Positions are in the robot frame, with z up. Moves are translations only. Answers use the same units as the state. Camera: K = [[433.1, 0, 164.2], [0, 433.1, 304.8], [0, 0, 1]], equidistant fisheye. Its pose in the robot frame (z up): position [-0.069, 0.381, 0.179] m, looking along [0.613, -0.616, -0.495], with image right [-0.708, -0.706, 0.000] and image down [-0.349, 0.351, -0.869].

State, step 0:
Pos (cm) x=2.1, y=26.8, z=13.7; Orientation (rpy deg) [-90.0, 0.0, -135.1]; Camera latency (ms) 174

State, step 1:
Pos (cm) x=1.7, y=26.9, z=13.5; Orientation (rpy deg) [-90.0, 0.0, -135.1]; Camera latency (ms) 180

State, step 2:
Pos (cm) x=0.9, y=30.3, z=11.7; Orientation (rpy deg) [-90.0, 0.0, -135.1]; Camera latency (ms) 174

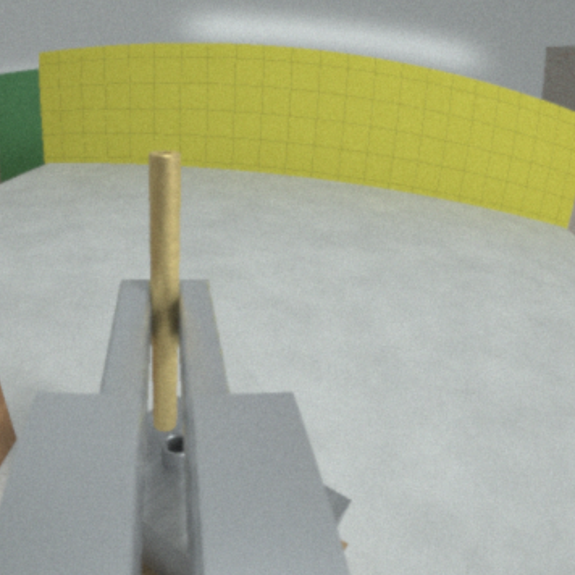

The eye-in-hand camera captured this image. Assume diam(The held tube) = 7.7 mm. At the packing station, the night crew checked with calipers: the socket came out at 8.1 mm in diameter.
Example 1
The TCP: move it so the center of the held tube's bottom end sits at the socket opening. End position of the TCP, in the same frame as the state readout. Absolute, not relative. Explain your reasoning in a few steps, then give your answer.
Now at x=0.9, y=30.3, z=11.7
Move by x=-0.1, y=-0.5, z=-1.4
x: 0.9 - 0.1 = 0.8
y: 30.3 - 0.5 = 29.8
z: 11.7 - 1.4 = 10.3
Final answer: x=0.8, y=29.8, z=10.3
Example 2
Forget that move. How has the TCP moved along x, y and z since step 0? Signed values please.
x=-1.2, y=3.5, z=-2.0
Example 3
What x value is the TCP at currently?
0.9
